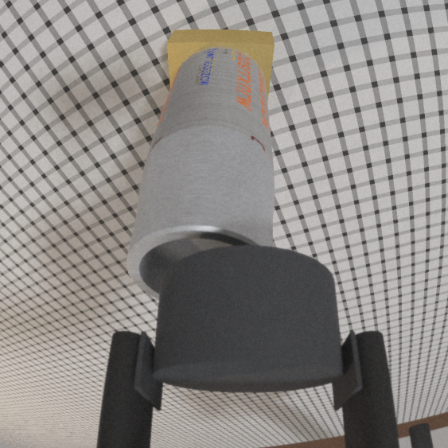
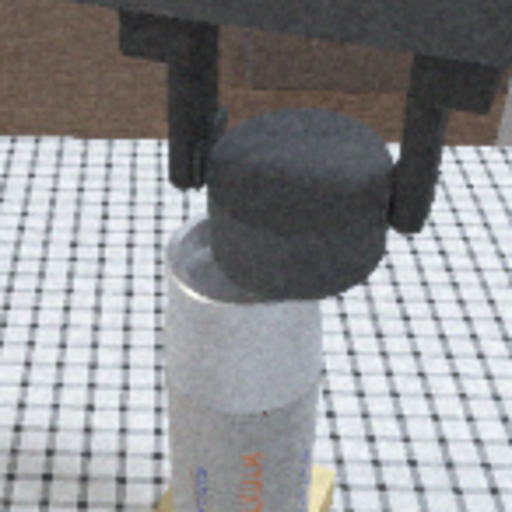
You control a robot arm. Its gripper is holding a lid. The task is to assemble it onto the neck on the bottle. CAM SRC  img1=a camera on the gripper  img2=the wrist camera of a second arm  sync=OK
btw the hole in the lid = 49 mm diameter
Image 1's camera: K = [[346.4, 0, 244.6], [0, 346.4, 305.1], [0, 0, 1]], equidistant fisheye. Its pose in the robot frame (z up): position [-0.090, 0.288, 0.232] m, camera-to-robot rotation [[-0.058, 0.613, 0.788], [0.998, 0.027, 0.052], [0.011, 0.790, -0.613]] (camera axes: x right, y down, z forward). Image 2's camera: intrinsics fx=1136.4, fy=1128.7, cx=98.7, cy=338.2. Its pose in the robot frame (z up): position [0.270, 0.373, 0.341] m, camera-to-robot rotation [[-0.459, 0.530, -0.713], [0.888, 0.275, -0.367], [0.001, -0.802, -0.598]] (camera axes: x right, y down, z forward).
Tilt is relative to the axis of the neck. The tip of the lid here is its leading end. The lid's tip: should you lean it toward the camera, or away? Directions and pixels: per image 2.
toward

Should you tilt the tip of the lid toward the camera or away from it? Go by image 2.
toward
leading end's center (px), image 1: (247, 290)
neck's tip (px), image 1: (199, 276)
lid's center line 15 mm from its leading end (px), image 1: (247, 338)
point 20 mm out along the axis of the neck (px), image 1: (195, 334)
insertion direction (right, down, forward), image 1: [0.00, -0.89, 0.46]
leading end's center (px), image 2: (297, 236)
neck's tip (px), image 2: (243, 251)
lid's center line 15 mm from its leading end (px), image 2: (297, 200)
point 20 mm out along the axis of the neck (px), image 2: (244, 200)
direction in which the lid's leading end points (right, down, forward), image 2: [0.12, 0.62, 0.77]
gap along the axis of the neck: 7.2 mm
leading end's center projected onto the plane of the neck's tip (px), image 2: (296, 254)
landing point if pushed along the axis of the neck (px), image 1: (247, 269)

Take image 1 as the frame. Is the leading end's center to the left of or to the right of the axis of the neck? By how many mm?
14.9 mm right
